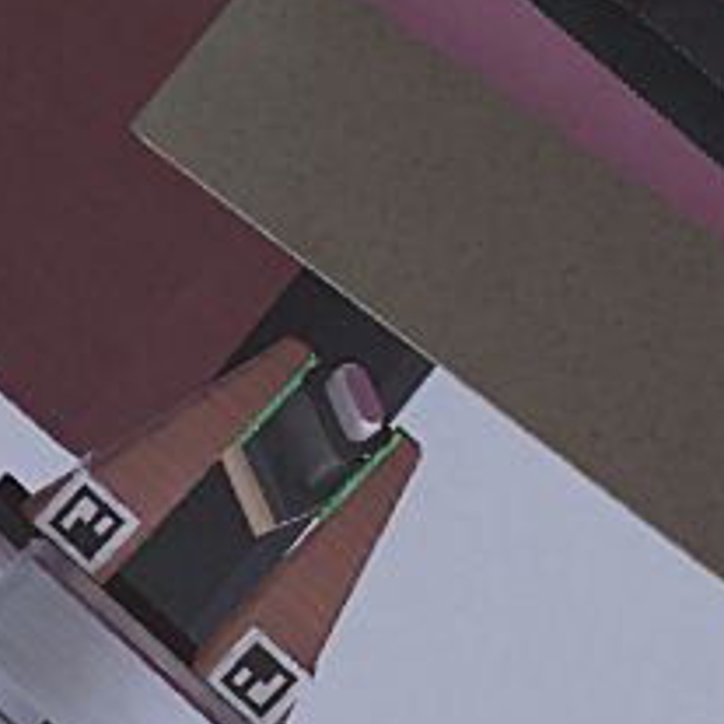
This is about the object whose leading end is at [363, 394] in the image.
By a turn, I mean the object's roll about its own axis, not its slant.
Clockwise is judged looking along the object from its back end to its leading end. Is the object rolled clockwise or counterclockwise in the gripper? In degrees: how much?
Counterclockwise, 26.7°
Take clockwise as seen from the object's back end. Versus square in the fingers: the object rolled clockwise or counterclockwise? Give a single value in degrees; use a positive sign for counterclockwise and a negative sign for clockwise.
26.7
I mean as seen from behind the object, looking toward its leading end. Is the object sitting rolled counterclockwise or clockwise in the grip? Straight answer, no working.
Counterclockwise
